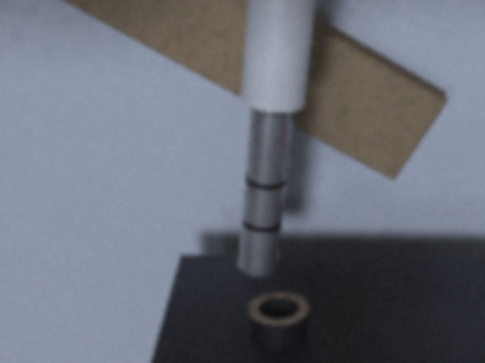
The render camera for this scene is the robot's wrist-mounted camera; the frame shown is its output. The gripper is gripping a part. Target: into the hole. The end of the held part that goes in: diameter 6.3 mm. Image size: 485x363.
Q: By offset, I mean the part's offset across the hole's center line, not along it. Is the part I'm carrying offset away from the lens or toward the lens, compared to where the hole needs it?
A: It's offset away from the lens.
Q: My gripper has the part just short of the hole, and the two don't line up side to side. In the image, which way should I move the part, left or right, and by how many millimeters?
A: Right, 3.3 mm
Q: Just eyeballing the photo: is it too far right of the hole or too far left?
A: It's too far left.
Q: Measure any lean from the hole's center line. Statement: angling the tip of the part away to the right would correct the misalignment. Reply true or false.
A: true
